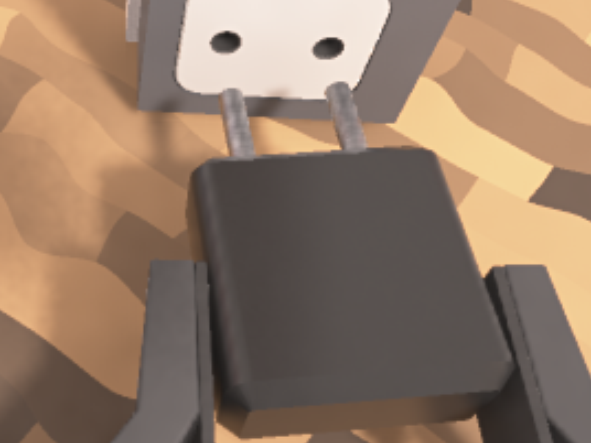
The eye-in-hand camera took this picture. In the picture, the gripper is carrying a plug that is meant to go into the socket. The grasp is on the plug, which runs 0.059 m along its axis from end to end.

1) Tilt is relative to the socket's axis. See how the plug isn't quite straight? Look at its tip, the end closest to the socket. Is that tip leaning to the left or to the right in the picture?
Left
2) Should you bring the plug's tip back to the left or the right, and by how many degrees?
The right, 5°
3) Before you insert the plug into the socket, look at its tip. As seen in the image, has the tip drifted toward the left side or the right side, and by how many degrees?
The left side, 5 degrees
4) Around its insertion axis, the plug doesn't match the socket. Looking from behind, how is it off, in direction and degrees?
Counter-clockwise by 3°
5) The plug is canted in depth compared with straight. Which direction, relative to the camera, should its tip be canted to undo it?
Away from the camera
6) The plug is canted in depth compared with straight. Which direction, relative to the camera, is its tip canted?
Toward the camera
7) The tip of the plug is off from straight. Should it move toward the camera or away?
away
